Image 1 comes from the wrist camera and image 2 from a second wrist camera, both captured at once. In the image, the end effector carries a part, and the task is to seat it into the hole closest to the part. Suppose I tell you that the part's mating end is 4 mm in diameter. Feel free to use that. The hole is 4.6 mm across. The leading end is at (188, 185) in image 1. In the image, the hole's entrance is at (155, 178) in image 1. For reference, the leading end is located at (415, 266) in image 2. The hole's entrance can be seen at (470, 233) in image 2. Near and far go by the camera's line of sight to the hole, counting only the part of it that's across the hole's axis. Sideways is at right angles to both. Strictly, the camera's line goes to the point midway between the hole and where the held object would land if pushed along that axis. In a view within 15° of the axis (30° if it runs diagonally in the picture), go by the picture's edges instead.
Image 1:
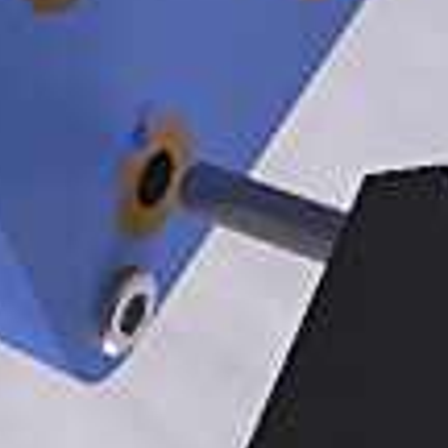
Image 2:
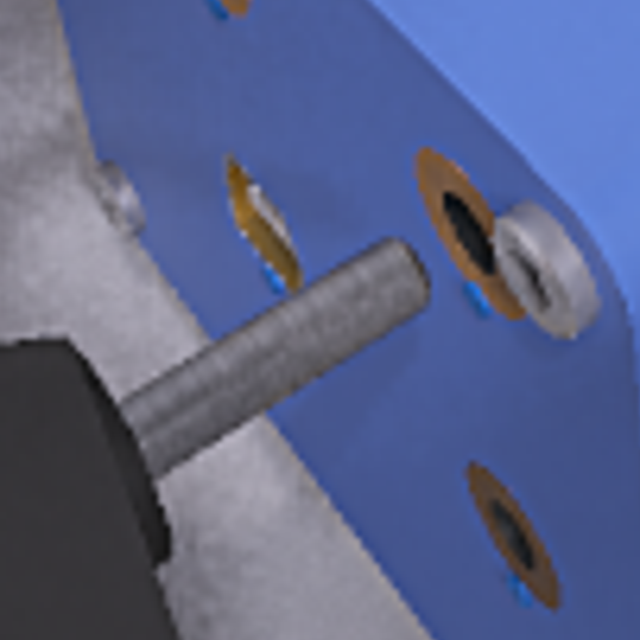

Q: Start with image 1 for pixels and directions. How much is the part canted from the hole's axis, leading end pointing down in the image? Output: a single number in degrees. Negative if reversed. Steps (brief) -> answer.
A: Leading end at (188, 185)
10 mm back along its center line: (289, 221)
If it were straight, that would be at (287, 224)
The difference has a component of 3.7 px up in the image
At about 14.27 px/mm, that's 3.7 / 14.27 = 0.3 mm
Its rear end leans asin(0.3 / 10) = 2° that way, so its leading end points down in the image
=> 2

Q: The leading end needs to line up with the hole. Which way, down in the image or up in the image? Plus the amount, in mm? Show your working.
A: Leading end at (188, 185), hole at (155, 178)
Gap along the axis ≈ 3.4 mm
Pushed straight in, it lands at (157, 172)
Its miss has a component of 6.4 px up in the image
Scale that way ≈ 13.56 px/mm
Offset = 6.4 / 13.56 = 0.5 mm
=> down, 0.5 mm
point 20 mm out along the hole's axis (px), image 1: (356, 259)
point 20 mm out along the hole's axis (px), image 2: (152, 444)
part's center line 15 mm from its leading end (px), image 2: (172, 418)
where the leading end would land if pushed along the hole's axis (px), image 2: (466, 232)
